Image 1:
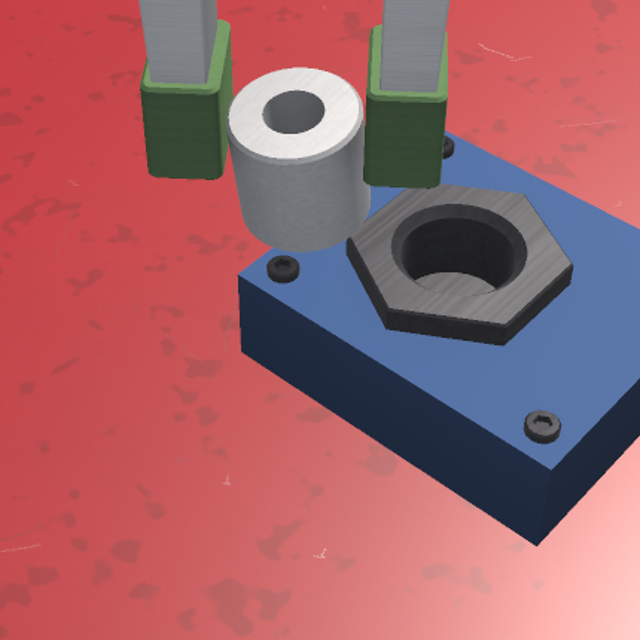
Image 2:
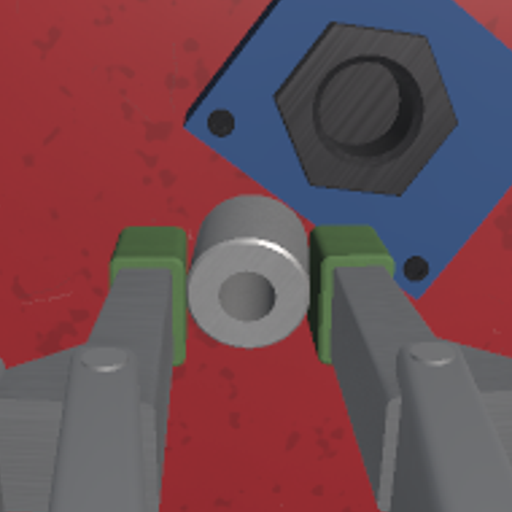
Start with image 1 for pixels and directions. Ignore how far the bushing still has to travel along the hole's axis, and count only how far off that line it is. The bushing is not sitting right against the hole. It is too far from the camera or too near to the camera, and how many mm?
Too near to the camera, by 20 mm.
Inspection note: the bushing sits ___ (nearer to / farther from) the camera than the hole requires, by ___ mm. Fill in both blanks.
Nearer to, 20 mm
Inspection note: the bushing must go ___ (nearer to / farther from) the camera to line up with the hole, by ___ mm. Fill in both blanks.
Farther from, 20 mm
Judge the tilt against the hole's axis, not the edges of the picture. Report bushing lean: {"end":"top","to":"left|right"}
{"end":"top","to":"left"}
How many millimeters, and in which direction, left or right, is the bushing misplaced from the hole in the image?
24 mm, left
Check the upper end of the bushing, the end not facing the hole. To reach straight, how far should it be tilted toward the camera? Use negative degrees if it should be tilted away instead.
-6°
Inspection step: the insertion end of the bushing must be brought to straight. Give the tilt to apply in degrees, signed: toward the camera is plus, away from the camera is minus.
6°
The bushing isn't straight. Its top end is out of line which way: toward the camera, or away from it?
toward
